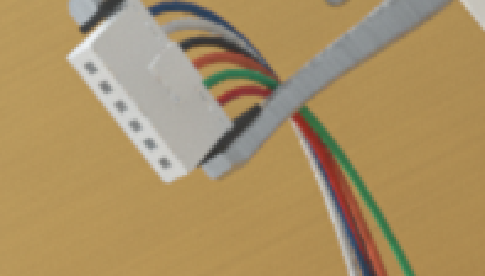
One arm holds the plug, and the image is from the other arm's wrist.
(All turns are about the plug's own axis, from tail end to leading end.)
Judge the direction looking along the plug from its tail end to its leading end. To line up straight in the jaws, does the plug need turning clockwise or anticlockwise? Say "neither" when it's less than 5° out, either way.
clockwise
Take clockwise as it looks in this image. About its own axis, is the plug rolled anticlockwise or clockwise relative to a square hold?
clockwise
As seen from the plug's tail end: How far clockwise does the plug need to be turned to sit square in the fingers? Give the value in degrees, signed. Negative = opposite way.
7
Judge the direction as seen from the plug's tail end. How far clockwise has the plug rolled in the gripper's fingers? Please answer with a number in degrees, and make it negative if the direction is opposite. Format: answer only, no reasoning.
-7
